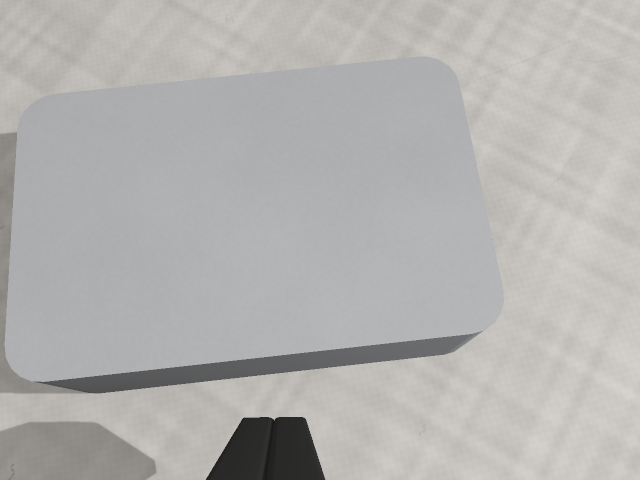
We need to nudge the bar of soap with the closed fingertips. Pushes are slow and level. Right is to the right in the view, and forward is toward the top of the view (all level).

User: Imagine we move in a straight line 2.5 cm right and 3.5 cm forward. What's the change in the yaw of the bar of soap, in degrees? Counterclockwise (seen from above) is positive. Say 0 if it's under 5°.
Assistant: 23

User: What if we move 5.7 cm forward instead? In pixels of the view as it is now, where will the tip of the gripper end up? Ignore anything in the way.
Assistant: (282, 162)
